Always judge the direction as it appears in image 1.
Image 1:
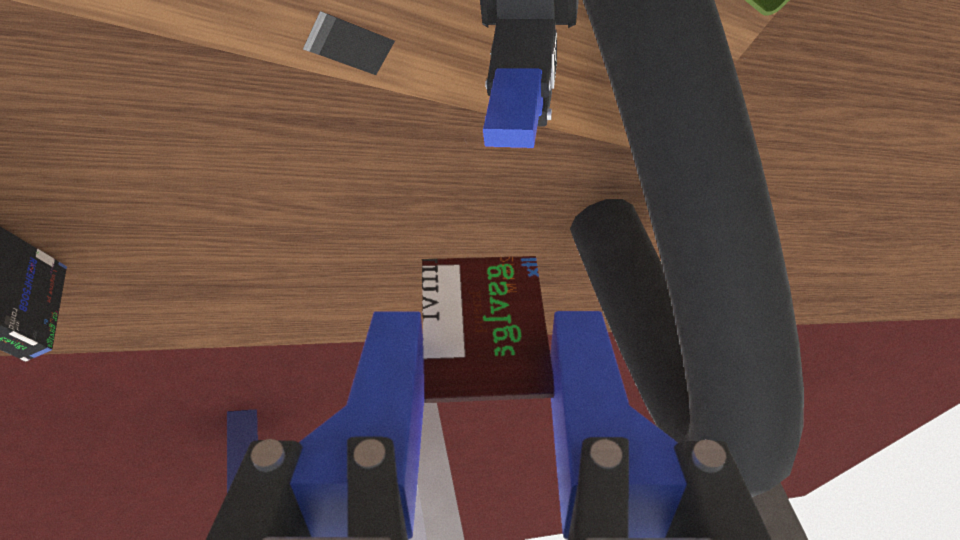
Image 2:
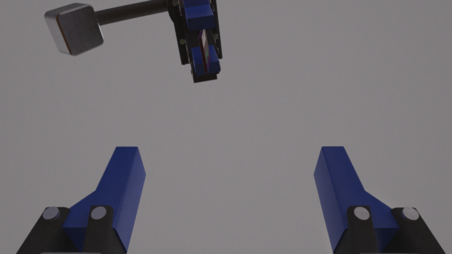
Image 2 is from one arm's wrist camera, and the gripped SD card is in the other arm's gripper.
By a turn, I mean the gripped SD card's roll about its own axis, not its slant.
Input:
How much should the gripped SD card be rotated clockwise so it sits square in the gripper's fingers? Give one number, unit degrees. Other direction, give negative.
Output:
-3
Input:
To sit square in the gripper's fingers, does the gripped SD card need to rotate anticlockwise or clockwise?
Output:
anticlockwise
